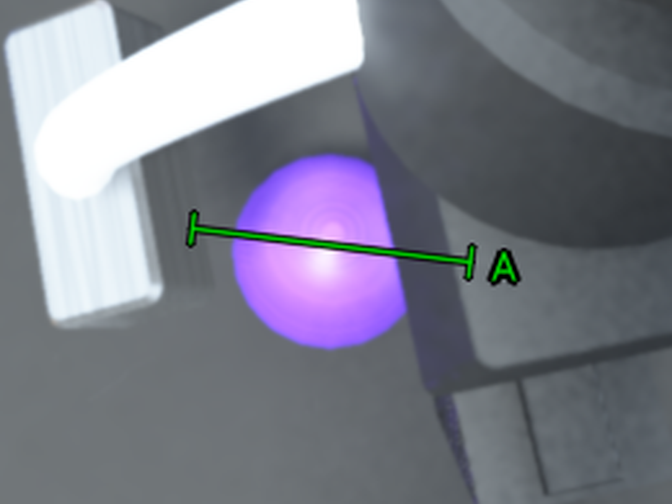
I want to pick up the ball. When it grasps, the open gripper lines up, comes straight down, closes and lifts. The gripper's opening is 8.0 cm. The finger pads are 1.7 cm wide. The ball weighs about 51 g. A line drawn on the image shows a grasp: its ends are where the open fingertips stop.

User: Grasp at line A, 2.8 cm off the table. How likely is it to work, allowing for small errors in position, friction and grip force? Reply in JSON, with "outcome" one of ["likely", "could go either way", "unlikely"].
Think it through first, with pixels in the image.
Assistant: Open fingertips: [192, 228] and [470, 262]
Way in: clear.
The fingers overlap it by 2.6 cm from their tips.
Width at the pads: 5.4 cm
Once gripped, the pads press on it about 10° from head-on.
Weight: about 51 g
Center of mass: [329, 250], 0.2 cm horizontally from the middle of where it's gripped
The pads can hold that.
Answer: {"outcome": "likely"}
